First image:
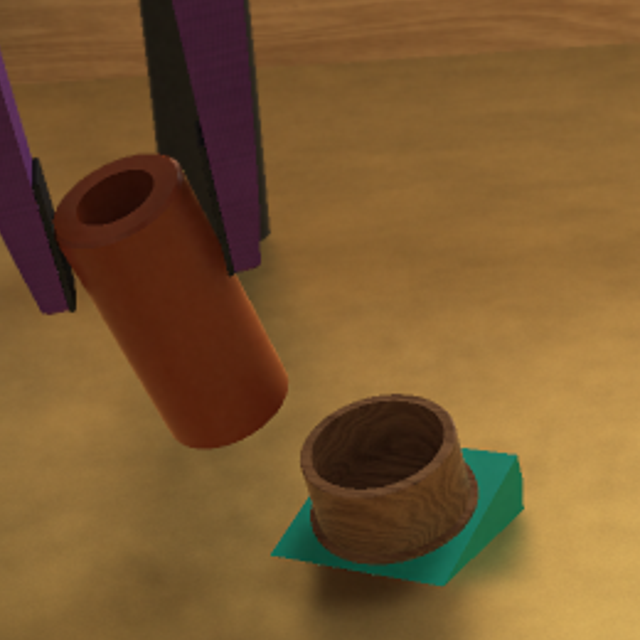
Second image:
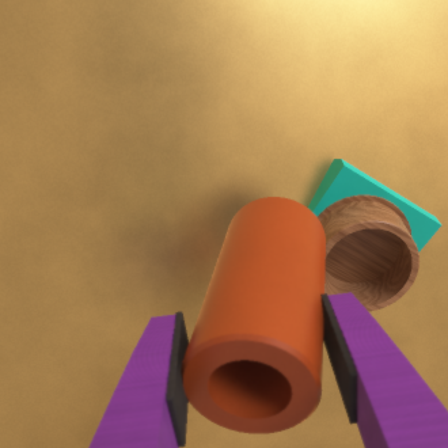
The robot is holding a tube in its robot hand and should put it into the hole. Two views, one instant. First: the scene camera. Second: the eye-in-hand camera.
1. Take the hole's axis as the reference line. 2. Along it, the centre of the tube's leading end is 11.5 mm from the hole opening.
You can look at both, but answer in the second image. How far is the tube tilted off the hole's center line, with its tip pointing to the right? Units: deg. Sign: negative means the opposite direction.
8
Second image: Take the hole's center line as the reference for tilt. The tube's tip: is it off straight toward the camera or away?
Toward, by 2°.
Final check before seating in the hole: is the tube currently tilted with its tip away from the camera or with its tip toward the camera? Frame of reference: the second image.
It is tilted with its tip 2° toward the camera.
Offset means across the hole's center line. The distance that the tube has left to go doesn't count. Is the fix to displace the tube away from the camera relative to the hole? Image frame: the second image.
Yes
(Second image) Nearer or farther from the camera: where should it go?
farther
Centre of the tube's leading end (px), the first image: [227, 400]
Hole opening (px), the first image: [376, 443]
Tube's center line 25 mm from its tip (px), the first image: [190, 333]
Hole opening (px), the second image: [367, 269]
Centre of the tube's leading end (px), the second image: [276, 242]
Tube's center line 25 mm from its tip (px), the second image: [269, 282]
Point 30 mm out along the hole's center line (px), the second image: [383, 312]
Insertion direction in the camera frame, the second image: [-0.03, -0.55, 0.84]
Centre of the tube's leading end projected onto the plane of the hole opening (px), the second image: [275, 228]
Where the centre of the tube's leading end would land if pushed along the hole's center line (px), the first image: [239, 433]
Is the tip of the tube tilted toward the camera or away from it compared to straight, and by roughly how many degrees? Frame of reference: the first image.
Away from the camera, 3°
